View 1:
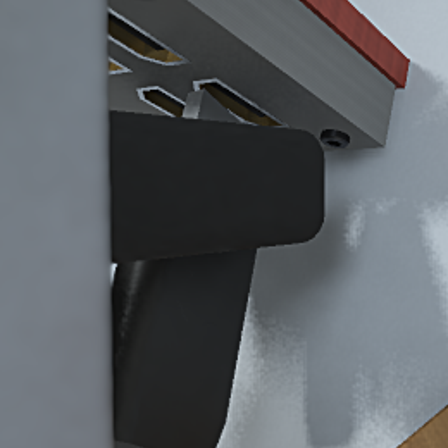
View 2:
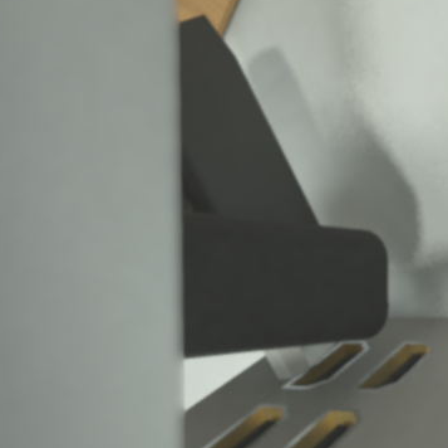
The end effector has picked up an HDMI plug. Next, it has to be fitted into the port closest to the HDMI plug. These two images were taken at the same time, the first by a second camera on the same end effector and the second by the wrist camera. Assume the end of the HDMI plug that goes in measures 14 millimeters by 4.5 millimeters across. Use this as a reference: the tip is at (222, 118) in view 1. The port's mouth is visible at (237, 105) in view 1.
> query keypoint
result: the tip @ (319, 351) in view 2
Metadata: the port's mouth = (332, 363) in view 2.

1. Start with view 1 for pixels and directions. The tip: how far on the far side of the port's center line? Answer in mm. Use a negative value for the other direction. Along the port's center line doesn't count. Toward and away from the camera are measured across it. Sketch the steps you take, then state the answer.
View 1: tip at (222, 118), port at (237, 105)
View 2: tip at (319, 351), port at (332, 363)
Let g be the gap along the axis, d the offset away from view 1's camera, and s the offset to the right in view 1
s ≈ -1.6 mm
In view 1 it looks 2.3 mm out along the axis: 0.93 g + 0.36 d = 2.3
In view 2 it looks -1.4 mm across the axis (right is positive): 1.0 d - 0.08 s = -1.4
Solving: g = 3.1 mm, d = -1.5 mm
=> -1.5
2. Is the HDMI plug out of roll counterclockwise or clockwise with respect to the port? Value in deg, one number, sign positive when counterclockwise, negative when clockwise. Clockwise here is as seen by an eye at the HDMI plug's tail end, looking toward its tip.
-3
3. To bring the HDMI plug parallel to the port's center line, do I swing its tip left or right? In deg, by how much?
Right, 1°
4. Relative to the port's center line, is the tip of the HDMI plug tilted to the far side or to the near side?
Far side
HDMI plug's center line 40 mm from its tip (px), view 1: (160, 398)
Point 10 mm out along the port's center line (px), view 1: (222, 170)
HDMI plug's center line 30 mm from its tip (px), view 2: (217, 160)
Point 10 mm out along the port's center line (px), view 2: (316, 301)
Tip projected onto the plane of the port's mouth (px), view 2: (324, 370)
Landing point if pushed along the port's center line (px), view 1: (227, 99)
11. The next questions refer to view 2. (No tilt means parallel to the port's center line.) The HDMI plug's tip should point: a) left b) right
a
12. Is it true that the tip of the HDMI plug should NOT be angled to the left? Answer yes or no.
no
